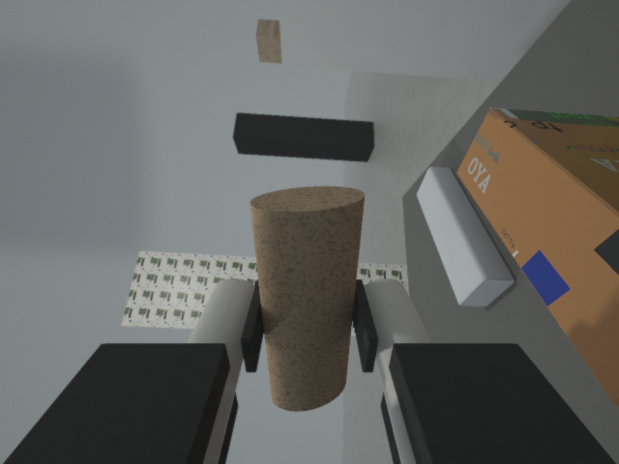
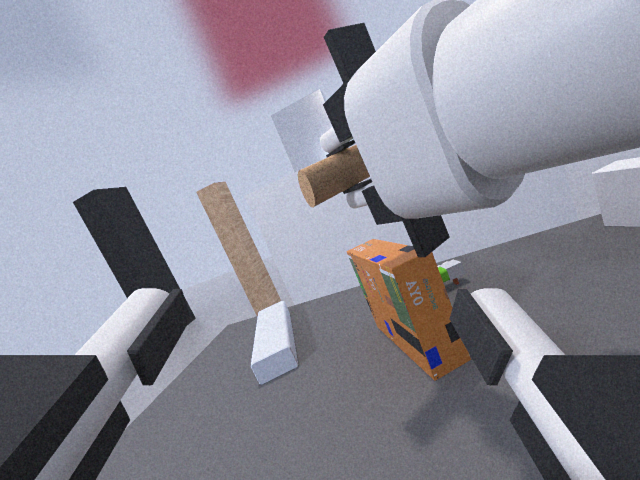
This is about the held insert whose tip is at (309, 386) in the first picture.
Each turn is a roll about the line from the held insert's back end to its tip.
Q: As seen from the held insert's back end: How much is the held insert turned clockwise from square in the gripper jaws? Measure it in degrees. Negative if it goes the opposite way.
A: -17
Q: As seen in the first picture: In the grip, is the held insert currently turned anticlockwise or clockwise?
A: anticlockwise
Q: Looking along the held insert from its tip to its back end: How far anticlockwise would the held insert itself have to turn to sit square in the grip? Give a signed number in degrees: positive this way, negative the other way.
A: 17
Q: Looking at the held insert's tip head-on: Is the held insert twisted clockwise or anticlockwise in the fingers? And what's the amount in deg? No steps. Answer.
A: clockwise, 17 deg
